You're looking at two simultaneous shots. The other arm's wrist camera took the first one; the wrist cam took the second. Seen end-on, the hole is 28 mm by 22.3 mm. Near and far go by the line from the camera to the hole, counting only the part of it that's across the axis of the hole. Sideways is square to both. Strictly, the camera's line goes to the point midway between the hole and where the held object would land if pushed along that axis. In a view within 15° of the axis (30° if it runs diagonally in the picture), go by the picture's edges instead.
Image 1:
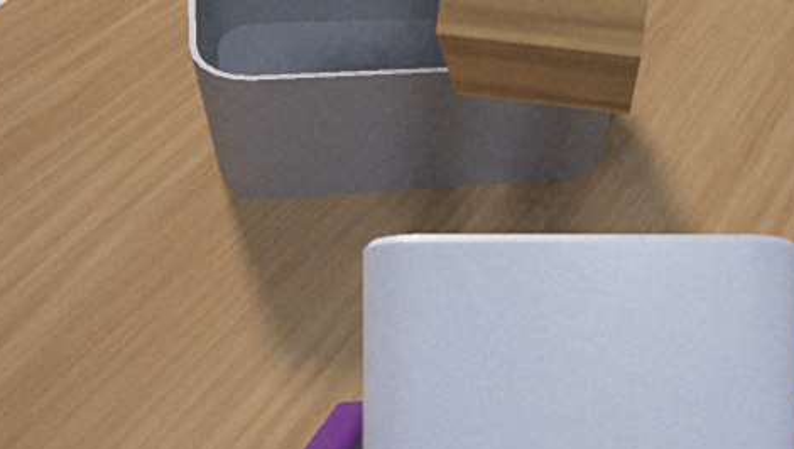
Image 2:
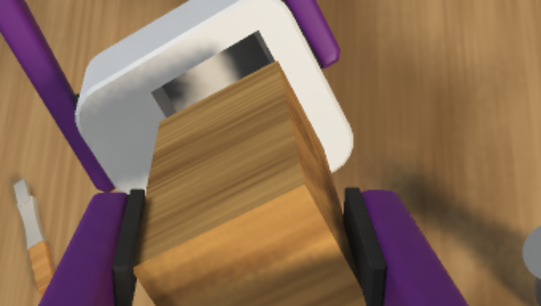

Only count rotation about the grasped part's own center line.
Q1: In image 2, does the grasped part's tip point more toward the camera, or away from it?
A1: away
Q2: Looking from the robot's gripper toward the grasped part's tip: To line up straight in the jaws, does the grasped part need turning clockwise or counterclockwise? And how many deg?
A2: 28° clockwise
